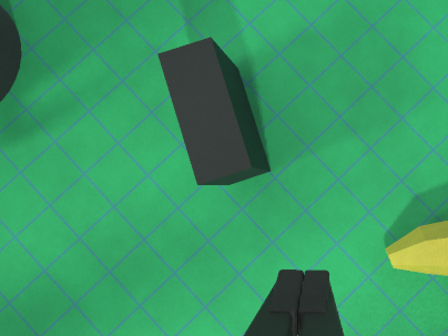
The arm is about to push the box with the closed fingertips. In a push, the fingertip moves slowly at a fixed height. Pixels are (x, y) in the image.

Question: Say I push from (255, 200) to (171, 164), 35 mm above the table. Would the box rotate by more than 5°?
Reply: Yes
